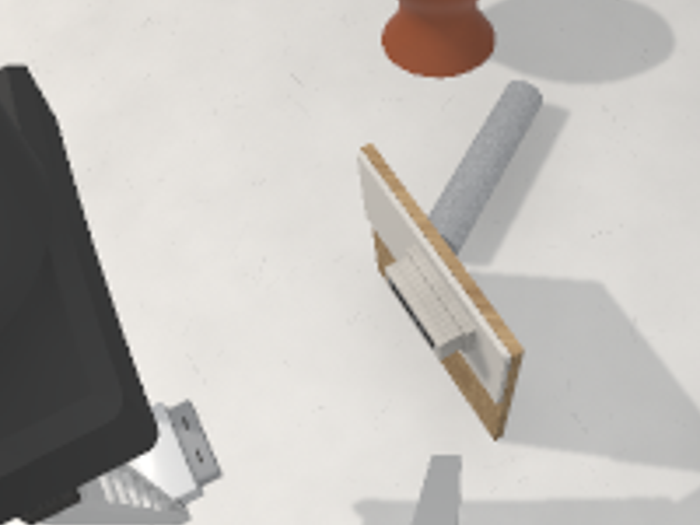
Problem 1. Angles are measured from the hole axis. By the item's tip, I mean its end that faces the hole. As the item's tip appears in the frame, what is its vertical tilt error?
Tip tilted down
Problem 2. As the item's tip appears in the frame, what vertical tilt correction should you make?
Tip tilted up
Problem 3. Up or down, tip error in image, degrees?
Down 3.8°
